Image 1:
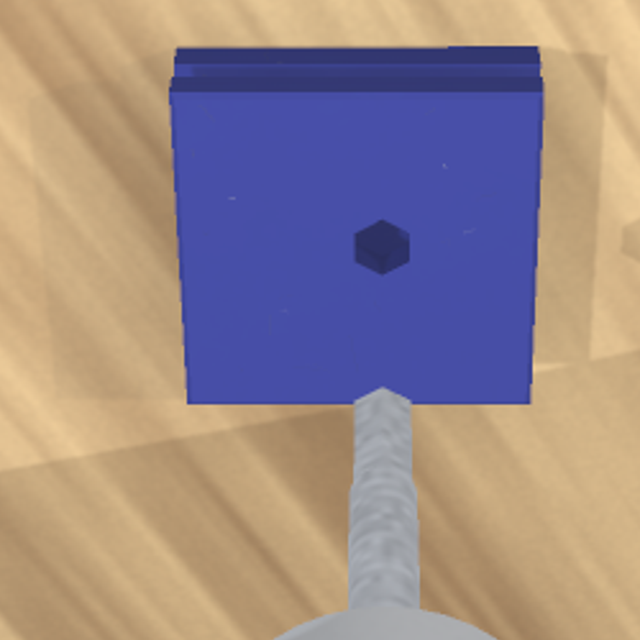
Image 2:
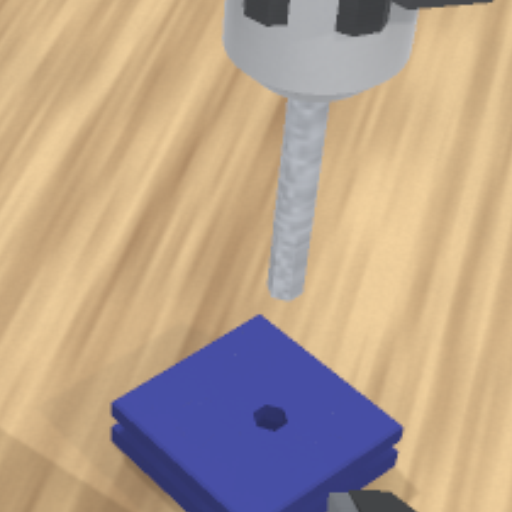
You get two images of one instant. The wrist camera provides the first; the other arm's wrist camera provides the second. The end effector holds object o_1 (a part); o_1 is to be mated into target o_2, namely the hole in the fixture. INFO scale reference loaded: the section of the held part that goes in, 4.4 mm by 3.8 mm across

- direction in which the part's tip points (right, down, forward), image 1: [0.00, -0.59, 0.80]
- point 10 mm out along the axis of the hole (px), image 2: (276, 364)
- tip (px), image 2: (284, 290)
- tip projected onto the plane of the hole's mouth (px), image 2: (269, 418)
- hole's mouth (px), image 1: (382, 247)
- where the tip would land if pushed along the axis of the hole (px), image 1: (382, 249)
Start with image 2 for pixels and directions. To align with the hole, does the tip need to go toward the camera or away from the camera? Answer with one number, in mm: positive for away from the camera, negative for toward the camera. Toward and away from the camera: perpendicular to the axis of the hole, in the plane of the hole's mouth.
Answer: 0
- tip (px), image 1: (382, 412)
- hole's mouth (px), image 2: (270, 417)
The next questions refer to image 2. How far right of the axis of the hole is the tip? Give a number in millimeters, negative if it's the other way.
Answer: 0
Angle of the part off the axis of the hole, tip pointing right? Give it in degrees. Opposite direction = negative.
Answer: 0
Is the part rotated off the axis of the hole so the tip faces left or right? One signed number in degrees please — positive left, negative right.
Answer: 0
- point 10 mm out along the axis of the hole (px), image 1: (382, 315)
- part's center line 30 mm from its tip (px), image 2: (311, 76)
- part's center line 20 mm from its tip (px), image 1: (383, 588)
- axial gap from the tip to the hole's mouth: 23 mm
